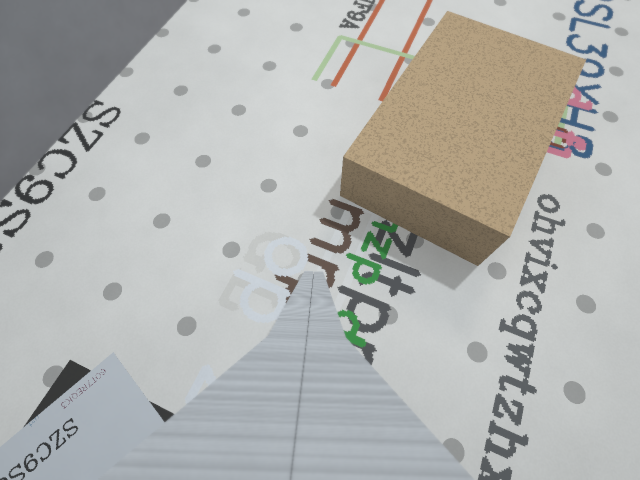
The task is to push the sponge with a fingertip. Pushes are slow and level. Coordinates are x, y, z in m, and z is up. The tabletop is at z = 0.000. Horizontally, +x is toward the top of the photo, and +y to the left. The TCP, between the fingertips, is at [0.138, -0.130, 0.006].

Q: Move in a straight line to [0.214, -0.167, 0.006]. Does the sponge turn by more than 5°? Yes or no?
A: Yes

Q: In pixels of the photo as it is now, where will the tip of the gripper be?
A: [389, 133]

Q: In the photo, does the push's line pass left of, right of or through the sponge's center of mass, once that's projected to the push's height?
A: Left of it

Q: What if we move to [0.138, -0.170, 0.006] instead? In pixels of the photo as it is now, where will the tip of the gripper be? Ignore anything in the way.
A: [411, 278]

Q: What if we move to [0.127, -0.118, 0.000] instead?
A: [285, 310]

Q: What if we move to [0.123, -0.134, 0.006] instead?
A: [325, 317]

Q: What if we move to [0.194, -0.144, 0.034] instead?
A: [347, 124]
